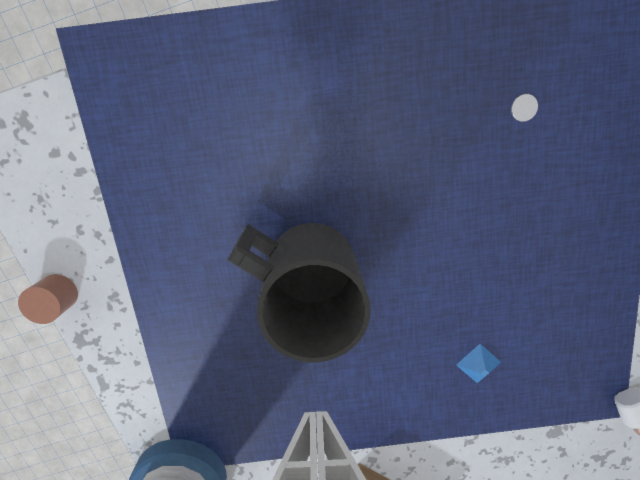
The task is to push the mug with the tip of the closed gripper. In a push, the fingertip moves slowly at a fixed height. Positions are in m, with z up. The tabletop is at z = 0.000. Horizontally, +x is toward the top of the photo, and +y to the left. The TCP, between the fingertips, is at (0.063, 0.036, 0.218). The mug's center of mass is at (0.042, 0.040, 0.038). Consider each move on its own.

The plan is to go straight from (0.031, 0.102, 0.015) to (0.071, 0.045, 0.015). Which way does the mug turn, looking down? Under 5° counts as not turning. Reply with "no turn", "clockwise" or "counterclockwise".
clockwise

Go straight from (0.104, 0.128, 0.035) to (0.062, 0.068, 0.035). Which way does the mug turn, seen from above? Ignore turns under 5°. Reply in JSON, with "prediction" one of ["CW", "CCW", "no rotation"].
{"prediction": "no rotation"}

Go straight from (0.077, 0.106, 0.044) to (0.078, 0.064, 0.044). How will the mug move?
It slides, and turns clockwise by about 30° (seen from above).
